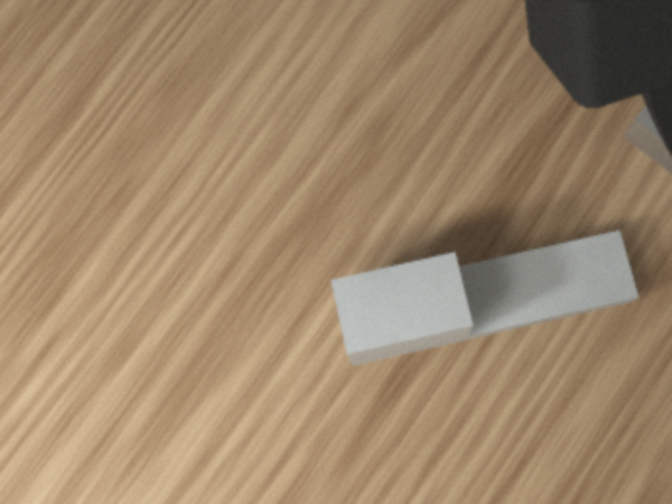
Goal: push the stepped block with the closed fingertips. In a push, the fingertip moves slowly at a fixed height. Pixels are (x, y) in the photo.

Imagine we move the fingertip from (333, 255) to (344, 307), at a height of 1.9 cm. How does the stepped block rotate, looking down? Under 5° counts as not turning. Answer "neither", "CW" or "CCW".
CCW
